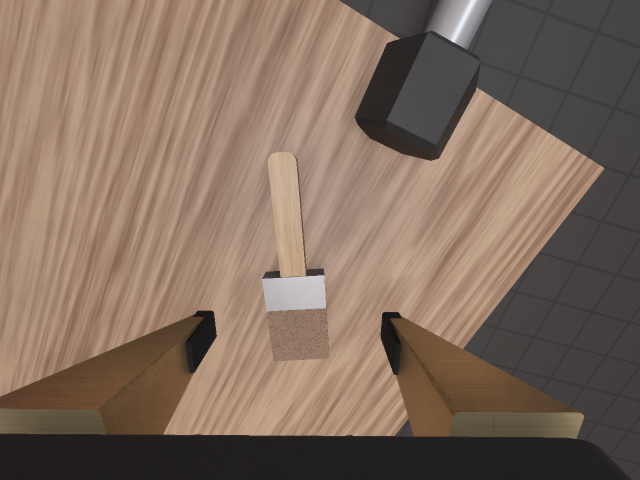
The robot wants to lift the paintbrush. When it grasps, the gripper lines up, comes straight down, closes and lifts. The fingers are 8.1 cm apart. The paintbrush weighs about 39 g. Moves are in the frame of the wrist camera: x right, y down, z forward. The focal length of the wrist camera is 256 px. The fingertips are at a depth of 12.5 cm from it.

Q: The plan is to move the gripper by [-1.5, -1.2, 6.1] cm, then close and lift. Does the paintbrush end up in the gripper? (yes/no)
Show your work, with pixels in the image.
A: Open fingertips: [230, 279] and [341, 280]
Their height above the table: 0.8 cm
Way in: clear.
The fingers overlap it by 0.5 cm from their tips.
Width at the pads: 4.3 cm
Once gripped, the pads press on it head-on.
Weight: about 39 g
Center of mass: [294, 281], 0.3 cm horizontally from the middle of where it's gripped
The pads can hold that.
Answer: yes

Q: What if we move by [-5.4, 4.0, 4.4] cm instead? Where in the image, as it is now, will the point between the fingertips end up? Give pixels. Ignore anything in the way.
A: [222, 362]

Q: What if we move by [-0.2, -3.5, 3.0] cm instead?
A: [299, 251]

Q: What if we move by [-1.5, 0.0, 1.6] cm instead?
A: [273, 315]

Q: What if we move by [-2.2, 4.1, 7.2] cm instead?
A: [277, 346]

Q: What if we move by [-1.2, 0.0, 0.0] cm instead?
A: [274, 324]

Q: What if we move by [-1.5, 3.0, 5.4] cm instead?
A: [283, 342]

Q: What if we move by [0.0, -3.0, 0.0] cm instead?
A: [298, 263]

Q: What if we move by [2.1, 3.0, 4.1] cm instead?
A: [336, 349]
